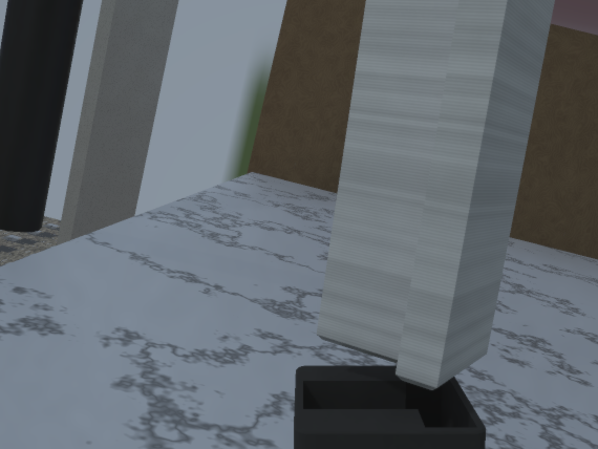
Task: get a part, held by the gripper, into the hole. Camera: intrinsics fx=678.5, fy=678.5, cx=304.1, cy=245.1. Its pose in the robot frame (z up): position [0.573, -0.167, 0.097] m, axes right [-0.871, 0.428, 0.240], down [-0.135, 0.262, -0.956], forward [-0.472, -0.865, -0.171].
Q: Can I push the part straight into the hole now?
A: No. Tilt the part's tail end 8° to the left, pivoting on its tip. Roll it 32° anticlockwise, as seen from its tail end. Shift the part 3 mm to the left and 6 mm toward the viewer. Then slide it straight in.

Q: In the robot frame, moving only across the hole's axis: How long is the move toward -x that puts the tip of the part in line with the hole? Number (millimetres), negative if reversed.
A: -6

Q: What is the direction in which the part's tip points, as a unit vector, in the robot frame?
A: [-0.09, 0.06, -0.99]

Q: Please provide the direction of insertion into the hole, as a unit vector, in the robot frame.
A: [-0.21, 0.11, -0.97]

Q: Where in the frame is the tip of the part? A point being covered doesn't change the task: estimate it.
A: x=393, y=352

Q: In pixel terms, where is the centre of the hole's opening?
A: x=380, y=394

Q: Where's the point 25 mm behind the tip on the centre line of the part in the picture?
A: x=411, y=246

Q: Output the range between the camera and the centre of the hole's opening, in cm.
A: 15.6 cm

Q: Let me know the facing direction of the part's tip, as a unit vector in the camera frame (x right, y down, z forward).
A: [-0.14, 0.98, 0.16]

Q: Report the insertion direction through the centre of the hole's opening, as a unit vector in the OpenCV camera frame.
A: [0.00, 0.99, 0.17]

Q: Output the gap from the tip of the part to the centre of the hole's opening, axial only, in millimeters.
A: 8

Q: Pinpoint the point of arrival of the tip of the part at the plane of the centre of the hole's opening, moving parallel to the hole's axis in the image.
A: x=393, y=384

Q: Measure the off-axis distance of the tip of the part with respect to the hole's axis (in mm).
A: 7
